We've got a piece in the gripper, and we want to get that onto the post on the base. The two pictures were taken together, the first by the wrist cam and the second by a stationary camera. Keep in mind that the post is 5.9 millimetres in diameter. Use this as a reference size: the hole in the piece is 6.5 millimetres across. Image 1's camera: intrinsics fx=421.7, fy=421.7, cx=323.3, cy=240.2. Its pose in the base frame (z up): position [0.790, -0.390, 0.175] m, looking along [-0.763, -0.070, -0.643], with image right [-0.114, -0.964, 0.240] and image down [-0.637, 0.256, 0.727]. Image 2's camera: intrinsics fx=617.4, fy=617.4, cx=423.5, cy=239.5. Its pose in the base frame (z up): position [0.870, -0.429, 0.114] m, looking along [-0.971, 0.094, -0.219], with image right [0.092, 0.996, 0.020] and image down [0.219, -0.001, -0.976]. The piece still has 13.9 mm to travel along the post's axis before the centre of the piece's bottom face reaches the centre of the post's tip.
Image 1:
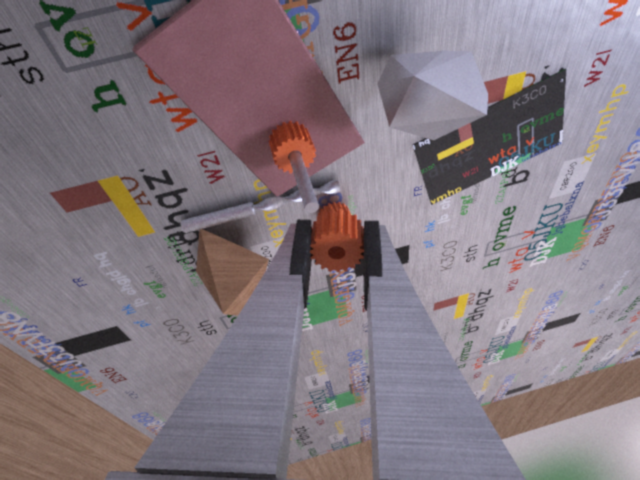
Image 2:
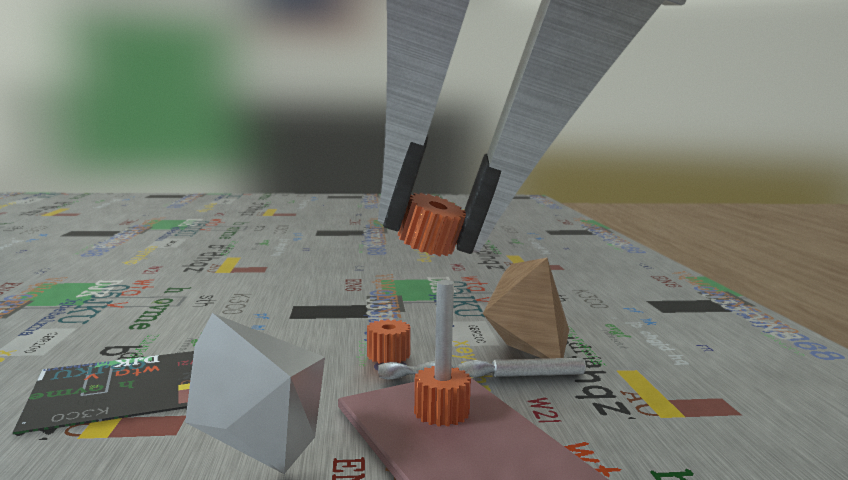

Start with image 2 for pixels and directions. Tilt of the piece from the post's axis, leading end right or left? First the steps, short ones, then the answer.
Leading end at x=425, y=242
10 mm back along its center line: x=434, y=215
If it were straight, that would be at x=426, y=213
The difference has a component of 8.5 px right
At about 2.99 px/mm, that's 8.5 / 2.99 = 2.8 mm
Its back end leans asin(2.8 / 10) = 16° that way, so its leading end points left
=> Left

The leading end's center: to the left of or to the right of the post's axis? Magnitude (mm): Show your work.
Leading end at x=425, y=242, post at x=445, y=282
Gap along the axis ≈ 13.9 mm
Pushed straight on, it lands at x=424, y=281
Its miss has a component of 20.7 px left
Scale that way ≈ 2.91 px/mm
Offset = 20.7 / 2.91 = 7.1 mm
=> Left, 7.1 mm

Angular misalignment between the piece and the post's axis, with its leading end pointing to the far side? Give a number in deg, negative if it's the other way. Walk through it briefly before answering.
Leading end at x=425, y=242
10 mm back along its center line: x=434, y=215
If it were straight, that would be at x=426, y=213
The difference has a component of 0.8 px to the near side
At about 0.53 px/mm, that's 0.8 / 0.53 = 1.5 mm
Its back end leans asin(1.5 / 10) = 9° that way, so its leading end points to the far side
=> 9
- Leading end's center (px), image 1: x=337, y=229
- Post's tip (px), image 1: x=311, y=207
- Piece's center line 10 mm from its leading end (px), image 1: x=336, y=246
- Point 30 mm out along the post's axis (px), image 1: x=330, y=264
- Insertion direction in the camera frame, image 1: [-0.24, -0.73, 0.64]
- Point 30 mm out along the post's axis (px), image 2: x=447, y=195
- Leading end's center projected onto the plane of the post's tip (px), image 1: x=328, y=205

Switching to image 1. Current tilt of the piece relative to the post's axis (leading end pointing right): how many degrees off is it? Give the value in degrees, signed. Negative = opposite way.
14

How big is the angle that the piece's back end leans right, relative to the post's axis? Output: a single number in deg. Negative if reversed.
-14

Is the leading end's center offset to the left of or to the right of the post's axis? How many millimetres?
Right, 6.9 mm
